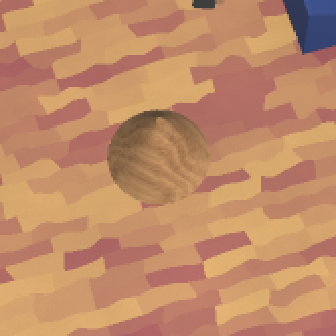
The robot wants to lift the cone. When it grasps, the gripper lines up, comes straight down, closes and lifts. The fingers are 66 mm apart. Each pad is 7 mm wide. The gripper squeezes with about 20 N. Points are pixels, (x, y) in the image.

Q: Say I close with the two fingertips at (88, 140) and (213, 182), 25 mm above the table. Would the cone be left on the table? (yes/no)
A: yes
